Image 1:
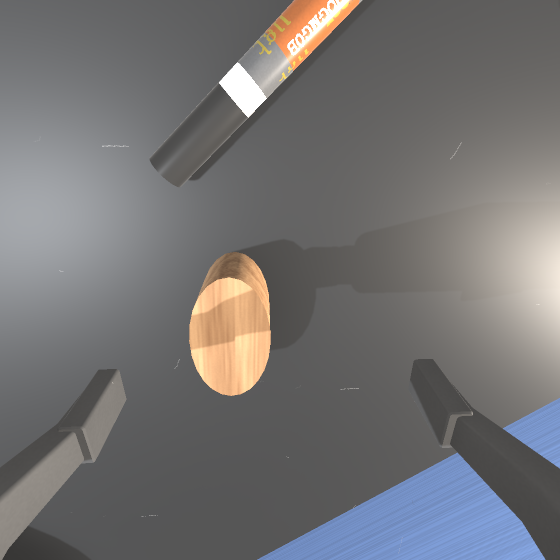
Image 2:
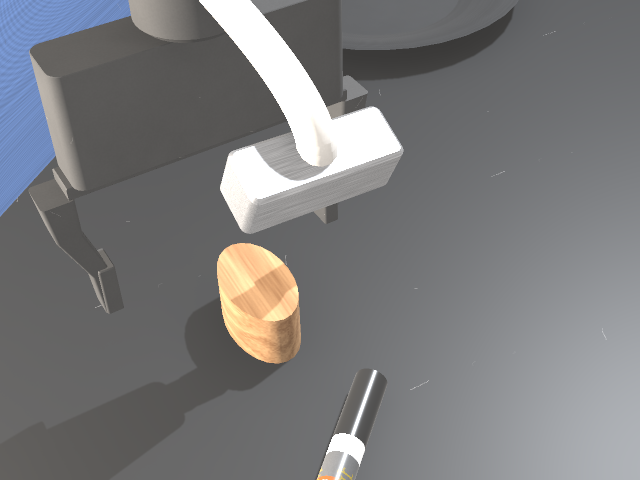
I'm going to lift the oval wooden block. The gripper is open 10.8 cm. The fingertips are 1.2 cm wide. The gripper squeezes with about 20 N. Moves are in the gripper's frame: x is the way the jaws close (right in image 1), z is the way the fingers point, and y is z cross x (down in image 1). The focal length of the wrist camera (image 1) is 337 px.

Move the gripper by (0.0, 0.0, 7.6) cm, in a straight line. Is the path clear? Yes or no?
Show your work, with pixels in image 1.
Path of the gripper's tip: (269, 379) to (267, 291)
Height above the table: 5.7 cm to -1.9 cm
After 5.8 cm, a finger hits the table at (148, 298).
Answer: No

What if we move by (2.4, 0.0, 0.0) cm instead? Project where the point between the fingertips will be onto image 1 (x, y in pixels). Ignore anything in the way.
(332, 377)

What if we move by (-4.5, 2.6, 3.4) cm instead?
(177, 377)

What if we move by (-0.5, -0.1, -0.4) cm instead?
(256, 386)

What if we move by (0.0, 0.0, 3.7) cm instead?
(268, 327)

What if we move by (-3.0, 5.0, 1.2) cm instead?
(207, 450)

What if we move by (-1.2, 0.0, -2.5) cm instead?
(232, 436)

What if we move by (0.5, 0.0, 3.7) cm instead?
(278, 326)

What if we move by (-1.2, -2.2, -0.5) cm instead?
(232, 338)
